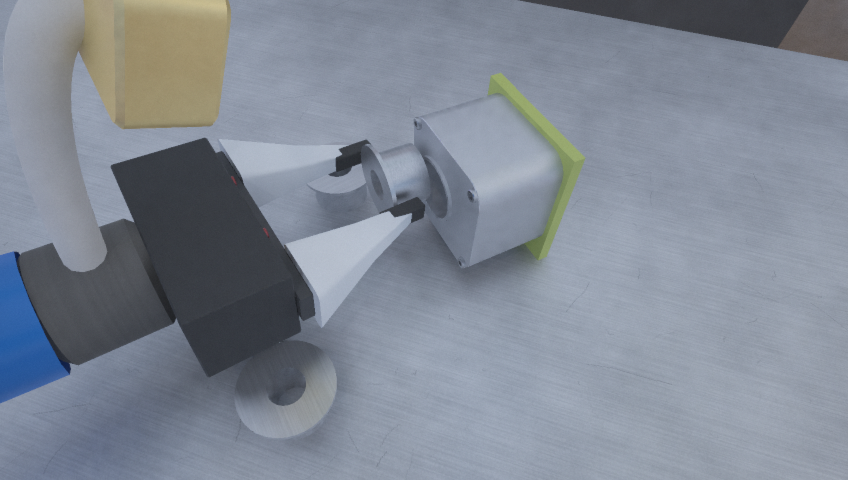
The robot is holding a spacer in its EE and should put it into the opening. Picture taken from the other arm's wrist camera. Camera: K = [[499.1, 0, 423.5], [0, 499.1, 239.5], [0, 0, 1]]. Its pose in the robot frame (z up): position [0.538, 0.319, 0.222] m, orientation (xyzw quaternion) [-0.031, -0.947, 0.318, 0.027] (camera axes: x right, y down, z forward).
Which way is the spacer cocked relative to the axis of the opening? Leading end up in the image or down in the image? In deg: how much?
0°
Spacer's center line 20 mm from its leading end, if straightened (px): [381, 183]
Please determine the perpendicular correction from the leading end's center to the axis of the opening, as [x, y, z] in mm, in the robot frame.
[-5.4, 12.7, -0.8]
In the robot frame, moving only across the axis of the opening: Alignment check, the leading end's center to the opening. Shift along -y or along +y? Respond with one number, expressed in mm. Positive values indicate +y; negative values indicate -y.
12.7
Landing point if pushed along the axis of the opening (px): [419, 170]
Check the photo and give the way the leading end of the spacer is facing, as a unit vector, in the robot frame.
[-0.92, -0.39, 0.00]
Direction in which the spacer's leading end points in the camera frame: [0.89, -0.35, 0.30]
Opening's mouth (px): [432, 189]
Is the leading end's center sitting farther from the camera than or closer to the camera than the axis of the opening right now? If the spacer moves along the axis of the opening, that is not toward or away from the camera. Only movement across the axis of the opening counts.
Farther
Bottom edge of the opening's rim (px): [442, 218]
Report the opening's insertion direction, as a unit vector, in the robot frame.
[-0.92, -0.39, 0.00]
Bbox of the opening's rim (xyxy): [418, 159, 447, 218]
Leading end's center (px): [416, 171]
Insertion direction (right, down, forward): [0.89, -0.35, 0.30]
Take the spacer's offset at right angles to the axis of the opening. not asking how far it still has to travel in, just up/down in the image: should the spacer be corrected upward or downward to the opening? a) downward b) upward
a
